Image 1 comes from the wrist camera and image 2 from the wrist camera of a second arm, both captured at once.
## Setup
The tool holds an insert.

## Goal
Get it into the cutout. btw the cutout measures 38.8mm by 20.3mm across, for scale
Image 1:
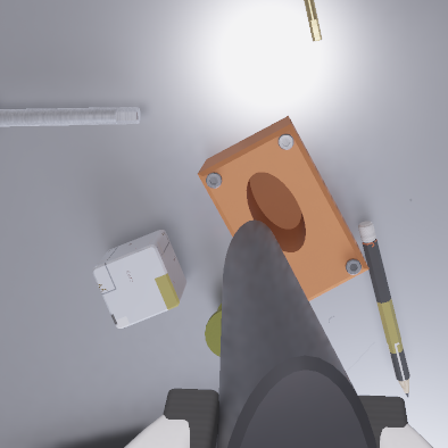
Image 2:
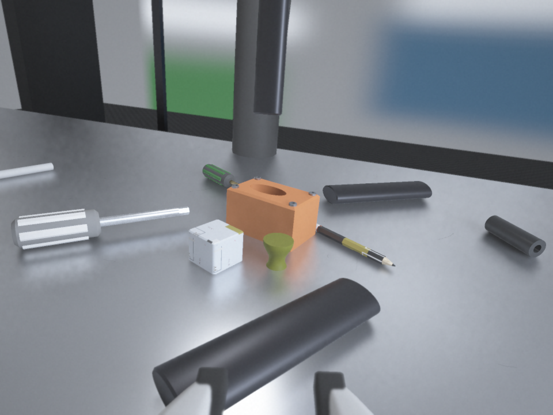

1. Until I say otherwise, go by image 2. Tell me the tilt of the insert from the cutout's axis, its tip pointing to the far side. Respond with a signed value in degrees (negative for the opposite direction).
-9

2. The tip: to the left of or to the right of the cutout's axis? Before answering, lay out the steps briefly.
Tip at (267, 114), cutout at (267, 189)
Gap along the axis ≈ 69.1 mm
Pushed straight in, it lands at (262, 192)
Its miss has a component of 5.5 px left
Scale that way ≈ 1.09 px/mm
Offset = 5.5 / 1.09 = 5.0 mm
=> Left

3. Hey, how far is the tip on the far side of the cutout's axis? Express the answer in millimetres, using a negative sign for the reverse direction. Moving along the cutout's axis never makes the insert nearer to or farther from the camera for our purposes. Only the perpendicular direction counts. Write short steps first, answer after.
Image 2: tip at (267, 114), cutout at (267, 189)
Image 1: tip at (252, 278), cutout at (276, 212)
Let g be the gap along the axis, d the offset away from image 2's camera, and s the offset to the right in image 2
s ≈ -5.0 mm
In image 2 it looks 62.3 mm out along the axis: 0.94 g + 0.34 d = 62.3
In image 1 it looks 20.8 mm out along the axis: 0.24 g - 0.84 d + 0.49 s = 20.8
Solving: g = 69.1 mm, d = -7.9 mm
=> -7.9

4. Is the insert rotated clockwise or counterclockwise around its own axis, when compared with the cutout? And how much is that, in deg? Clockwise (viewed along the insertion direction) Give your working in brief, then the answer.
Across its tip, its midline runs from (257, 113) to (276, 115)
Matched to the cutout, that would run from (261, 114) to (272, 115)
So it's rolled about 30° clockwise
=> Clockwise, 30 degrees
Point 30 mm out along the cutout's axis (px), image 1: (276, 231)
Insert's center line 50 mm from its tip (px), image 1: (261, 320)
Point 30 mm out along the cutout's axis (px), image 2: (270, 158)
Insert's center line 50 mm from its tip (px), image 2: (270, 50)
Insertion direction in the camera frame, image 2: [-0.07, 0.92, 0.38]
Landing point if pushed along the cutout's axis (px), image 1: (257, 223)

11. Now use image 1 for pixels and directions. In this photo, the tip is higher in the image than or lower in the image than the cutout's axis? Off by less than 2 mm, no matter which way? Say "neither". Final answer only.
Lower
